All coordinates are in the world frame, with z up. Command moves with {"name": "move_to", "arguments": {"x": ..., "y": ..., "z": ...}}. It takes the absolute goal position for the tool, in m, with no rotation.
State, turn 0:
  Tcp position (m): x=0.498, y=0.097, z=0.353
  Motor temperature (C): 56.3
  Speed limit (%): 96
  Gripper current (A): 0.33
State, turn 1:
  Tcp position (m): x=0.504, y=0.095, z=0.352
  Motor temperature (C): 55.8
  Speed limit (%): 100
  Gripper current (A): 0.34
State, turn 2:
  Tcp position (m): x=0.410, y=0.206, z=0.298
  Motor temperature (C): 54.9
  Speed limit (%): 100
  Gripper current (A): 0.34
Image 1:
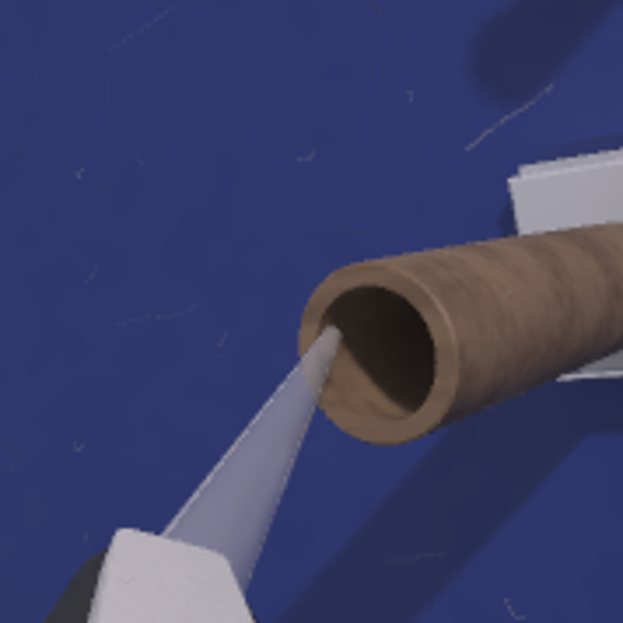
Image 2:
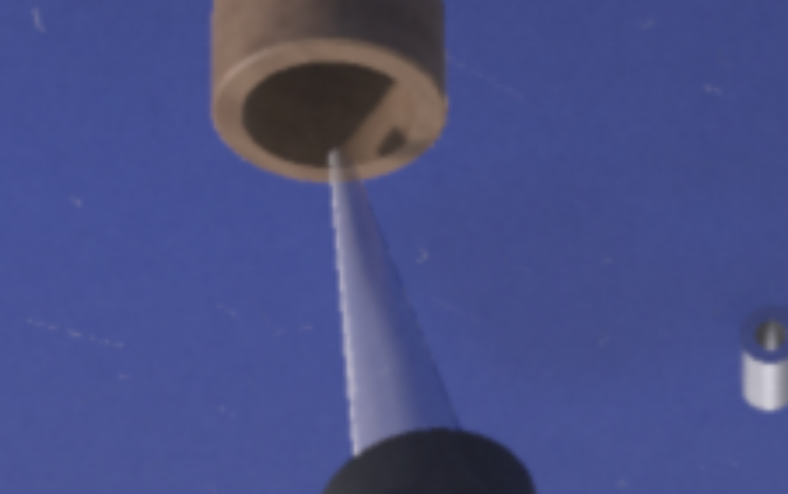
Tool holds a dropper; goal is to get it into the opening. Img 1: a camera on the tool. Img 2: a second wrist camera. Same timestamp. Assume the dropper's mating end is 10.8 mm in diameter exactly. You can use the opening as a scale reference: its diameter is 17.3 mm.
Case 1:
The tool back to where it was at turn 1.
{"name": "move_to", "arguments": {"x": 0.504, "y": 0.095, "z": 0.352}}
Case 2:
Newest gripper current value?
0.34 A
